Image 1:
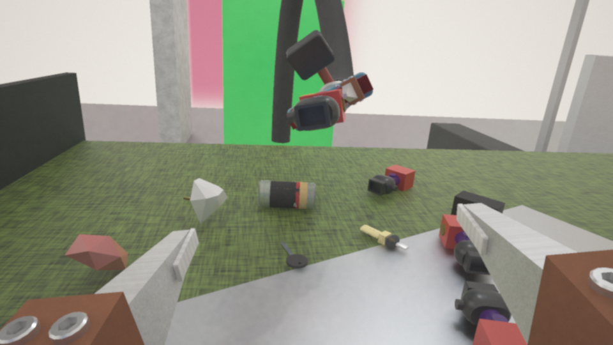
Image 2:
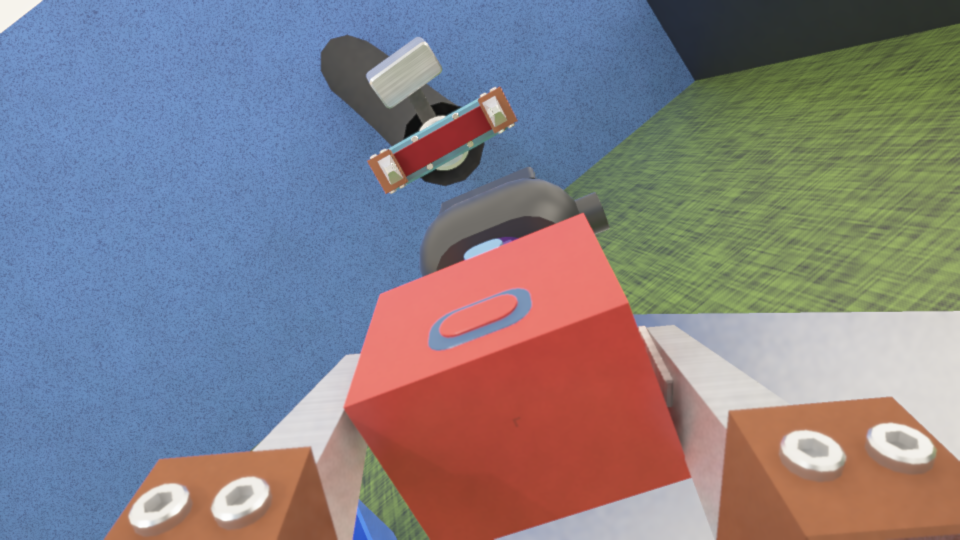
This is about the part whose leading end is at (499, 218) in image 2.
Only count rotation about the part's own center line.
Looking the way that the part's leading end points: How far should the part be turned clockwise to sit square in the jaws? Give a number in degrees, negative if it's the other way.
18
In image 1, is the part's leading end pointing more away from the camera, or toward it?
toward
